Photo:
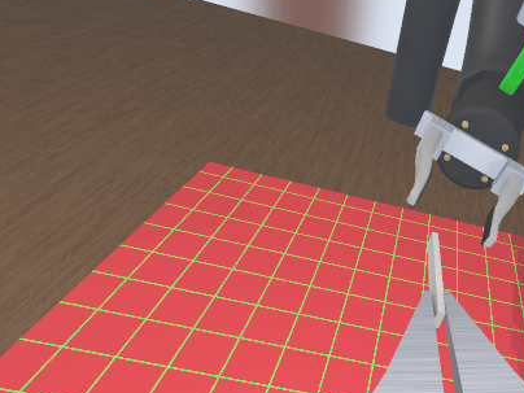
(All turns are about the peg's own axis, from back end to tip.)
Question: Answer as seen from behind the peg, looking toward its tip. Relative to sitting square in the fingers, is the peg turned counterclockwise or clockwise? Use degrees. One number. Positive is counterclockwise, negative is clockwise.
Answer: -19.9
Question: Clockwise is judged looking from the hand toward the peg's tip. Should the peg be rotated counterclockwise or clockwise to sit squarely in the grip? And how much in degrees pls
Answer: Counterclockwise, 19.9°
